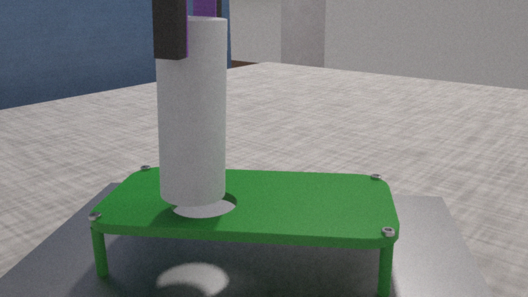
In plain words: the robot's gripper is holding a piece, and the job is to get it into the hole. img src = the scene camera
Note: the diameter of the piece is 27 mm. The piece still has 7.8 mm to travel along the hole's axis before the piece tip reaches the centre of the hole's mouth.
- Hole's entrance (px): (204, 203)
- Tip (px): (193, 192)
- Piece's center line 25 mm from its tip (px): (192, 136)
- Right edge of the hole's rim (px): (237, 200)
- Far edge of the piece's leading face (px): (192, 180)
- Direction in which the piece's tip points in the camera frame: [-0.04, 0.95, 0.32]
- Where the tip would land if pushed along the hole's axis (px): (194, 209)
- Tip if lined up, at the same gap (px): (203, 186)
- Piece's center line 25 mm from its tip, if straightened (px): (189, 136)
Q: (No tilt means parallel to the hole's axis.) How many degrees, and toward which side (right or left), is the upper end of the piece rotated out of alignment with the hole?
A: 2.9° to the right
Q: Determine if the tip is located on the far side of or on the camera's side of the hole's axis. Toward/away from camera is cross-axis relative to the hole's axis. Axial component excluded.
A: Camera's side
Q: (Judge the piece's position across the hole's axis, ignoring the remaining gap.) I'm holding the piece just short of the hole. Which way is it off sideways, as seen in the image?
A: Left.
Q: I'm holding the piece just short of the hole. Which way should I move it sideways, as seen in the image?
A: Right.
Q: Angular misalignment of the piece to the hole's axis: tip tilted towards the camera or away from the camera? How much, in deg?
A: 0.9 degrees away
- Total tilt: 3.0 degrees
